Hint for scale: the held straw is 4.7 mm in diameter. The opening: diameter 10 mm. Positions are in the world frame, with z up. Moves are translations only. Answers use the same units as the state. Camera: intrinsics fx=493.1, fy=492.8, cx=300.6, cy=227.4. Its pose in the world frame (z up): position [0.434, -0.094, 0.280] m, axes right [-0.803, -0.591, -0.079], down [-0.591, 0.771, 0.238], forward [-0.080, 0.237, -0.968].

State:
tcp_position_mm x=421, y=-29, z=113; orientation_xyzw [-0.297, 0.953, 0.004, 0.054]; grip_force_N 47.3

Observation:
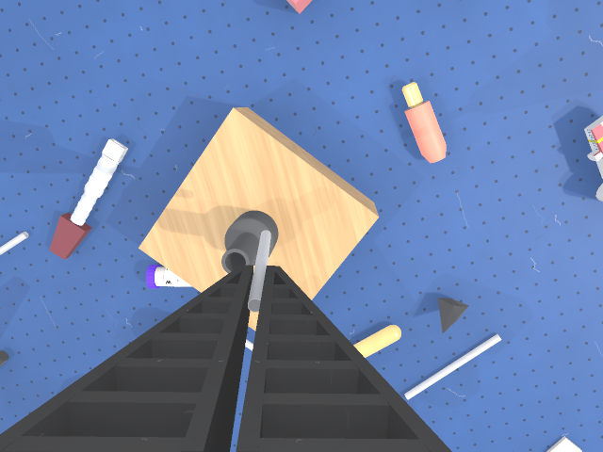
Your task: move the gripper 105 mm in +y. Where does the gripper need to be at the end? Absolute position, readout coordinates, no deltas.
x=421, y=76, z=113

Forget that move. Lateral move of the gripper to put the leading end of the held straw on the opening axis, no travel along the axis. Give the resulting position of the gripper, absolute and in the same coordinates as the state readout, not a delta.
x=425, y=-8, z=113

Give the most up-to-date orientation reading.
[-0.297, 0.953, 0.004, 0.054]
